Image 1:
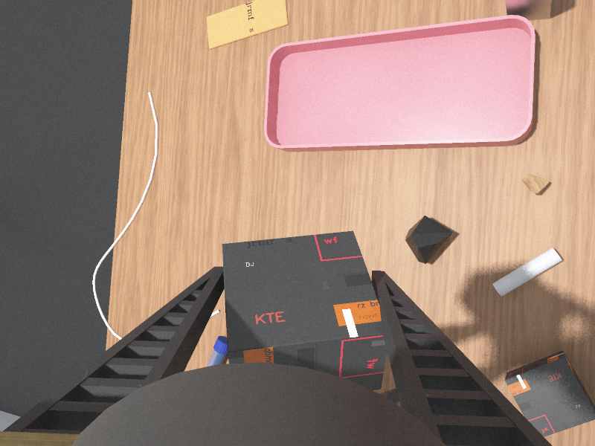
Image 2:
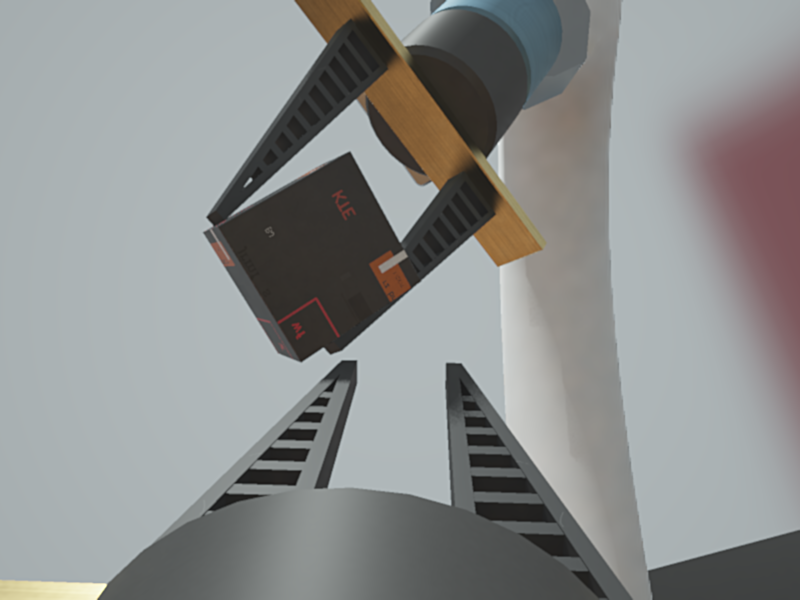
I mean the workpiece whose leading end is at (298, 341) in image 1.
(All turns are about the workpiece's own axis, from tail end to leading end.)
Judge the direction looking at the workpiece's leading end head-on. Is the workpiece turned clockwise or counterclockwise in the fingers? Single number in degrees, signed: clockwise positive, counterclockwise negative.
11

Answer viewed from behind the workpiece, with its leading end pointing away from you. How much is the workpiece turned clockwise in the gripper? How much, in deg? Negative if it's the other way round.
-11
